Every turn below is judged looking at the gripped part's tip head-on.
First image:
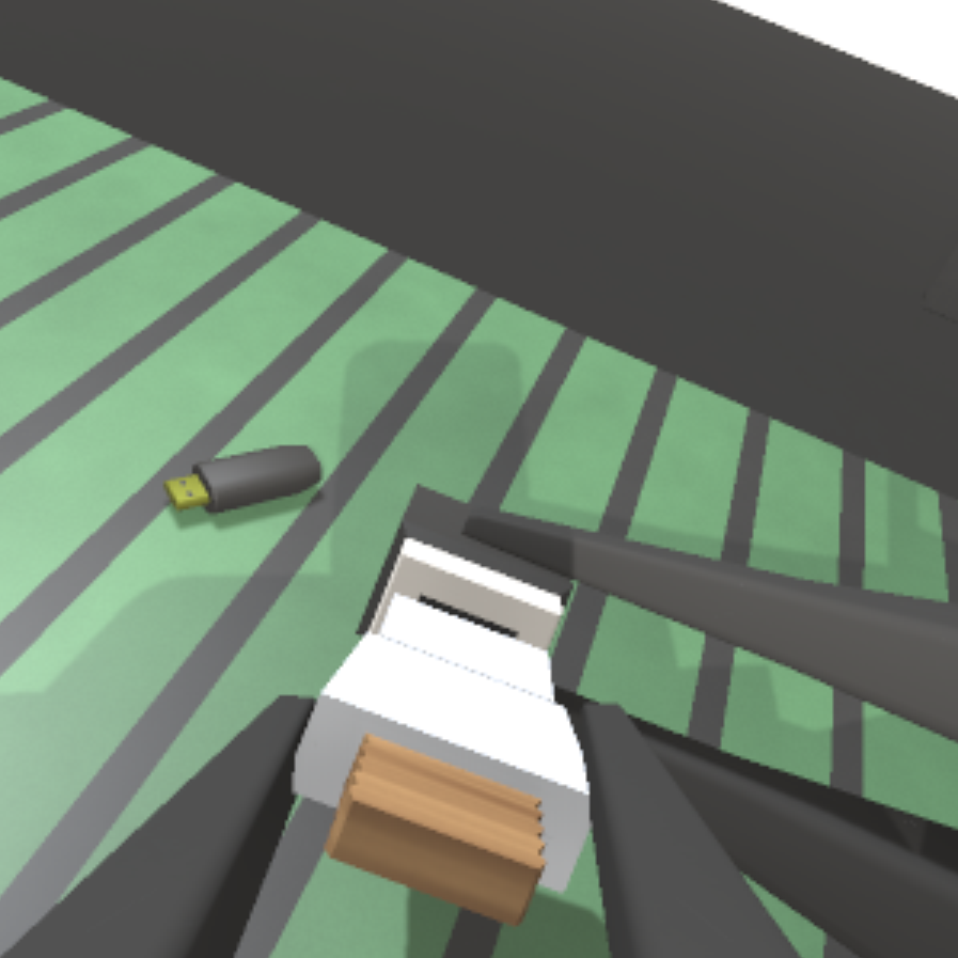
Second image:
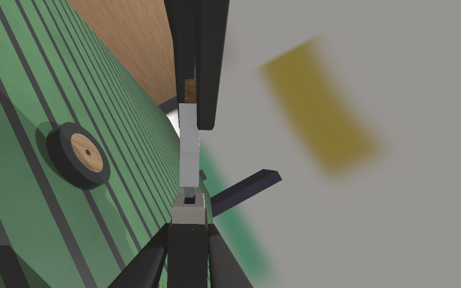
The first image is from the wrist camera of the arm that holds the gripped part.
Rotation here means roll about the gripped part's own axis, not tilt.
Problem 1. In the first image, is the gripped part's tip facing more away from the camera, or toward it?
Away

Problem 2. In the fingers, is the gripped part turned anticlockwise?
Yes
